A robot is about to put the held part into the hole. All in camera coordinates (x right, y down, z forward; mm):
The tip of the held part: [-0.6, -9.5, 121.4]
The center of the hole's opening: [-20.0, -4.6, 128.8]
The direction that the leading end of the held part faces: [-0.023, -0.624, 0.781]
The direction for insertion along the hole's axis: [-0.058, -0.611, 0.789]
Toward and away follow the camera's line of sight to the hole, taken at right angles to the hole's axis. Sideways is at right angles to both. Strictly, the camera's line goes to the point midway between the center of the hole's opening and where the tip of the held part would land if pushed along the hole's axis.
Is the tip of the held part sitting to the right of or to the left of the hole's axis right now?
right
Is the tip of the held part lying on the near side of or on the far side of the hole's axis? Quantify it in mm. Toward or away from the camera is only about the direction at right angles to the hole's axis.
9.6 mm to the near side
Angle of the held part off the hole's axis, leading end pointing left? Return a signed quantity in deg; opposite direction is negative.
-2
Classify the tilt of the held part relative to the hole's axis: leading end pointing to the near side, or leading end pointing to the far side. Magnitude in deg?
1° to the near side
